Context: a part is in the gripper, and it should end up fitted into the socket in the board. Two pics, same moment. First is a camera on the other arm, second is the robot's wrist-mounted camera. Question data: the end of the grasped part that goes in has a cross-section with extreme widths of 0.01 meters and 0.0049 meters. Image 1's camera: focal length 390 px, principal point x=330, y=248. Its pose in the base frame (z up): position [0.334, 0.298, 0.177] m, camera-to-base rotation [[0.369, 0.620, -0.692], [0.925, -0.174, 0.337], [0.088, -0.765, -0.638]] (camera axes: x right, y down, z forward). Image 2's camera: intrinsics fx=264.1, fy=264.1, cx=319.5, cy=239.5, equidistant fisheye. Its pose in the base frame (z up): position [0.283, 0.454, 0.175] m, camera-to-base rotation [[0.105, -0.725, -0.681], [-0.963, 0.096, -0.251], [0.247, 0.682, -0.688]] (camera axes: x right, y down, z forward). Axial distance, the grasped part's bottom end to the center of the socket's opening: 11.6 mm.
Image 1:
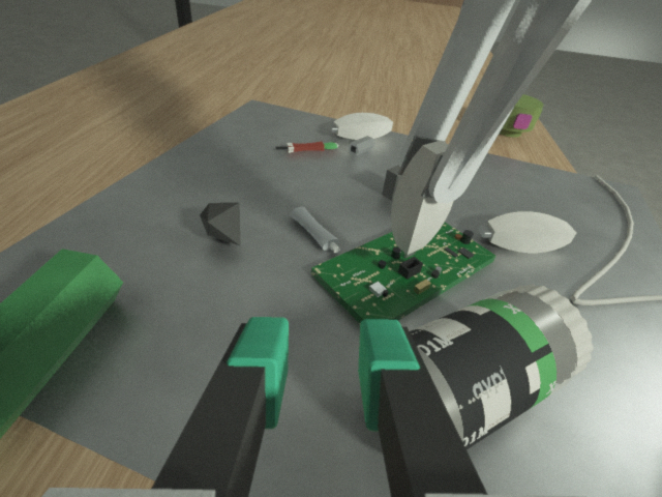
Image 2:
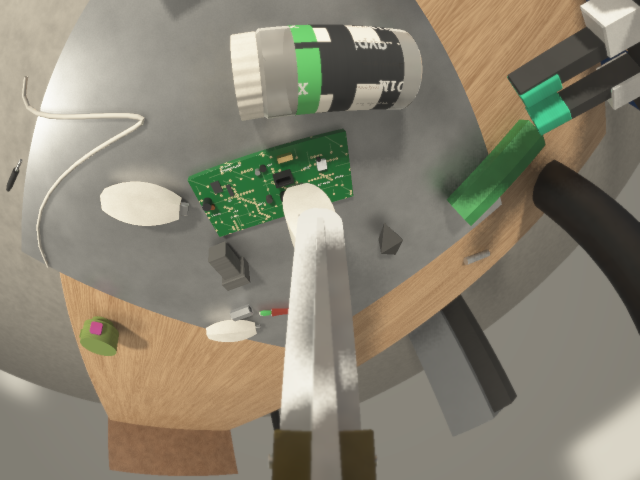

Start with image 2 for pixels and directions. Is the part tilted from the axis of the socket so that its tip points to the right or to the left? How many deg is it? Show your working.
Tip at x=296, y=186
20 mm back along its center line: x=303, y=202
If it were straight, that would be at x=302, y=203
The difference has a component of 0.8 px to the right
At about 1.61 px/mm, that's 0.8 / 1.61 = 0.5 mm
Its rear end leans asin(0.5 / 20) = 1° that way, so its tip points to the left
Answer: 1° left

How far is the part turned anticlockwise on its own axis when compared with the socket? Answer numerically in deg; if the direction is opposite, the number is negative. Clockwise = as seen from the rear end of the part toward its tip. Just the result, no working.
-3

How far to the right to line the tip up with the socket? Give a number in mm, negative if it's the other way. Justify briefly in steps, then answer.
Tip at x=296, y=186, socket at x=283, y=181
Gap along the axis ≈ 11.6 mm
Pushed straight in, it lands at x=293, y=178
Its miss has a component of 10.4 px to the right
Scale that way ≈ 1.4 px/mm
Offset = 10.4 / 1.4 = 7.4 mm
Answer: -7.4

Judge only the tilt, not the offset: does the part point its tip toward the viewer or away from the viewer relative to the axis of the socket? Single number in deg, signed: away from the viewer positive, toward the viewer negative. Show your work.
If it were straight, the part would be seen about 34° from end-on
It's seen about 33° from end-on
Its rear end leans 34 - 33 = 1° toward the viewer, so its tip points away from the viewer
Answer: 1

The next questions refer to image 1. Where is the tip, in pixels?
x=407, y=254

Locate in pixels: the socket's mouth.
x=411, y=263

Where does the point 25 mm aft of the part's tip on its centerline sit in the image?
x=416, y=222

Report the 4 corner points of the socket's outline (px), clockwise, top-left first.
x=403, y=264, x=414, y=258, x=420, y=263, x=409, y=269

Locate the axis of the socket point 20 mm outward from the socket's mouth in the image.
x=418, y=239

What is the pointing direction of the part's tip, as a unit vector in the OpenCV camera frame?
[-0.08, 0.74, 0.67]

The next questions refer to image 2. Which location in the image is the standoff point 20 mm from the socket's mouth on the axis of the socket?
x=288, y=196

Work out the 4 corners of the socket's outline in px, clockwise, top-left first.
x=275, y=180, x=290, y=175, x=291, y=182, x=277, y=186

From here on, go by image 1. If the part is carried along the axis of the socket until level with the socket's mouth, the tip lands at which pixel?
x=403, y=267

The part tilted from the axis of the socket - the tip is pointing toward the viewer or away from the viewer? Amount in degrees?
2° away

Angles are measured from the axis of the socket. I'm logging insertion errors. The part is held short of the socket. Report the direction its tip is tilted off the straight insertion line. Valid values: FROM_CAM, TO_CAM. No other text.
FROM_CAM
